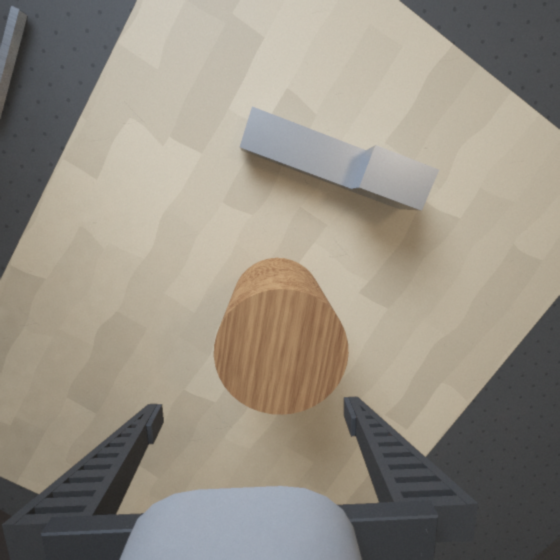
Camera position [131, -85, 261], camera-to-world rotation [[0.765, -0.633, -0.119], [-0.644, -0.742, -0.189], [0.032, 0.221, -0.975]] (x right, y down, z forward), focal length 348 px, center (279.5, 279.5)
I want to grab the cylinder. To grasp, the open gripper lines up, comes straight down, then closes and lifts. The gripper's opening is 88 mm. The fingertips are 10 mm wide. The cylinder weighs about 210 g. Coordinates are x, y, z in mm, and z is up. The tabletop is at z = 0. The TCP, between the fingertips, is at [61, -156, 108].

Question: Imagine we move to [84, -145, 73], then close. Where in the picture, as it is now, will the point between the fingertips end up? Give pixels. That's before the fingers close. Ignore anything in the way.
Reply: [273, 336]

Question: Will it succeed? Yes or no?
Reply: Yes

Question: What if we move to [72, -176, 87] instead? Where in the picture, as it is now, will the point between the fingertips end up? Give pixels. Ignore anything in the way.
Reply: [293, 399]

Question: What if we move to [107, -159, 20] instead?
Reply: [310, 303]

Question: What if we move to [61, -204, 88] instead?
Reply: [309, 444]

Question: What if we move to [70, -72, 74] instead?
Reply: [165, 256]

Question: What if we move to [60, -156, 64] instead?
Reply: [255, 368]

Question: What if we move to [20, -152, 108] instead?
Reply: [187, 451]

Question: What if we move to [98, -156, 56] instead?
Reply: [302, 326]

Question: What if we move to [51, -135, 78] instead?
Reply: [217, 364]
